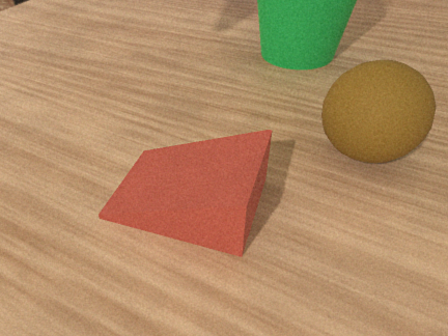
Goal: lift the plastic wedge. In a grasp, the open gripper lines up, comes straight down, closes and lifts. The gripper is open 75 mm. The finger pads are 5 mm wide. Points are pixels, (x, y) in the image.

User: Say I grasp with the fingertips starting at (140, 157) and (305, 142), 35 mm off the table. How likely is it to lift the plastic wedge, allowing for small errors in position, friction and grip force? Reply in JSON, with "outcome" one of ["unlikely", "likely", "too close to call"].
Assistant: {"outcome": "unlikely"}
